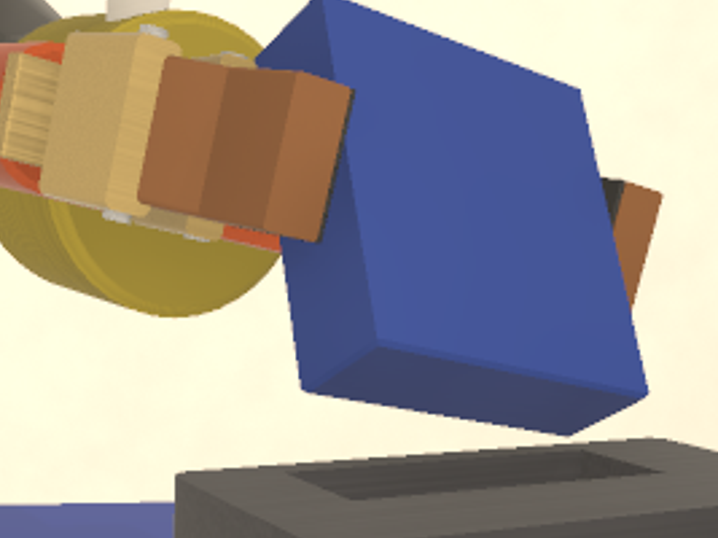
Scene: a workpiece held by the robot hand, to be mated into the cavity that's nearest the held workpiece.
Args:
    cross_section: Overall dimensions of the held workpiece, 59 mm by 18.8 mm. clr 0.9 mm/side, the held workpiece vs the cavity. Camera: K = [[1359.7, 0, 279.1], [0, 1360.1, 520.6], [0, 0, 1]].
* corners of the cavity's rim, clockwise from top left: (284, 472), (582, 449), (665, 472), (352, 500)
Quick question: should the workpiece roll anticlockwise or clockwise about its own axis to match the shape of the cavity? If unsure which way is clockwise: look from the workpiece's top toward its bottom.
clockwise
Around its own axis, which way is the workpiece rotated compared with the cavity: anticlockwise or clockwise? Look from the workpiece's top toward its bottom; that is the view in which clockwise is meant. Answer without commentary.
anticlockwise
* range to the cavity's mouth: 22.3 cm
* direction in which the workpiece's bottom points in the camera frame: [0.12, 0.94, -0.31]
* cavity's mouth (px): (479, 472)
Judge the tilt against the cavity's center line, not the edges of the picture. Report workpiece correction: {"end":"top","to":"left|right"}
{"end":"top","to":"right"}
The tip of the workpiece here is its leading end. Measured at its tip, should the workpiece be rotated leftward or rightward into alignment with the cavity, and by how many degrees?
Leftward, 14°
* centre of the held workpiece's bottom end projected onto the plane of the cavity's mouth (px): (478, 472)
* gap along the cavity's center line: 12.4 mm
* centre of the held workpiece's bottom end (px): (483, 396)
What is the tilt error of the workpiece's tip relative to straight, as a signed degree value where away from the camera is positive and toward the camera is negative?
-31°
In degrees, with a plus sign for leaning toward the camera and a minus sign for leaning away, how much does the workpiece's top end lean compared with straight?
-31°
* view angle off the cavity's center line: 78 deg
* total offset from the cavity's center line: 0.2 mm
